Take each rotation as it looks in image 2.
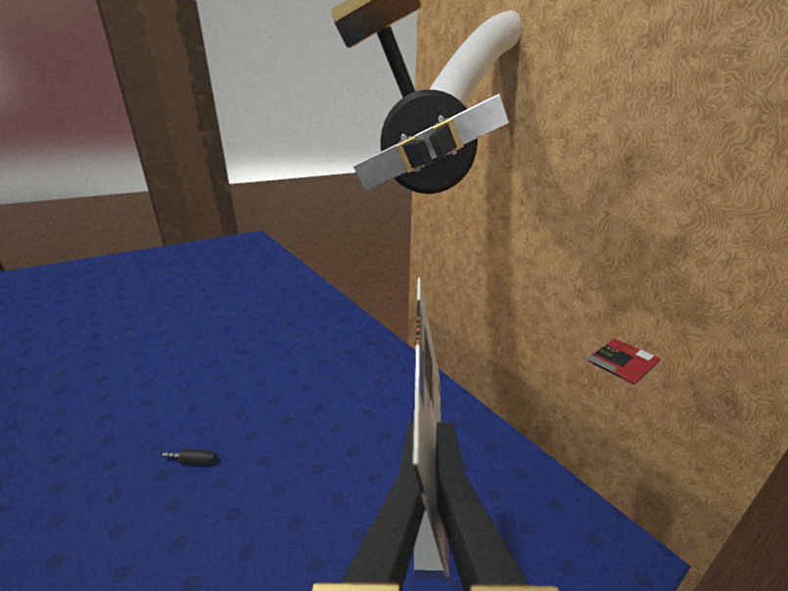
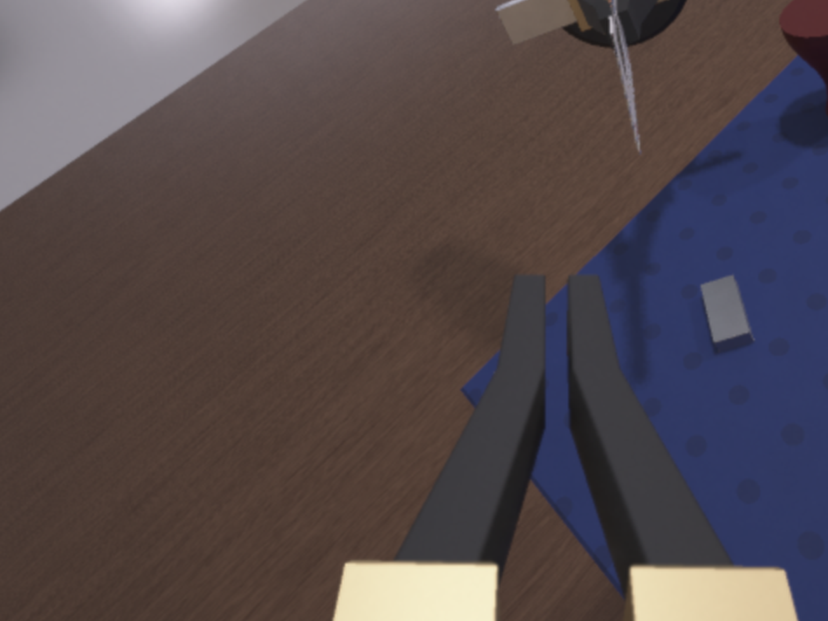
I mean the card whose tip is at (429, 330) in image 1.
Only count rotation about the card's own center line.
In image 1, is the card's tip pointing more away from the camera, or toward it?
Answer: away

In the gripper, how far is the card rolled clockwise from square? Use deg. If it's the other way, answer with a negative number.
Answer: +9
